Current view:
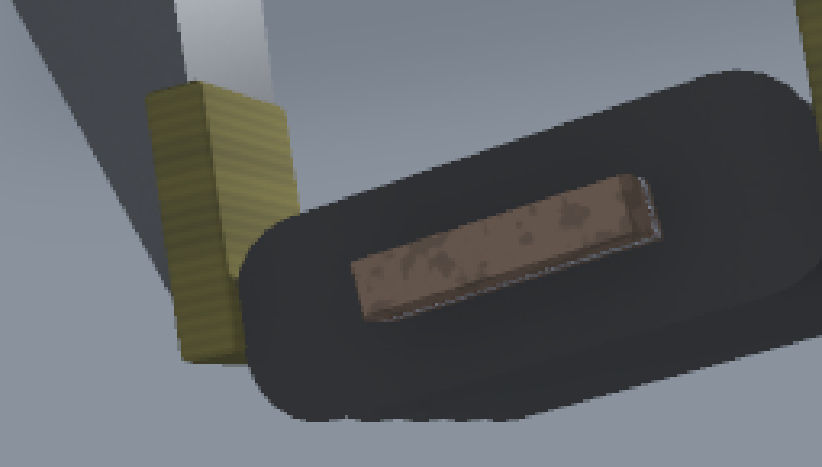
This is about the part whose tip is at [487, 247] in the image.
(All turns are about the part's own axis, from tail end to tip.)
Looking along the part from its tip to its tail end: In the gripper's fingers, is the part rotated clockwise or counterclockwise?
counterclockwise
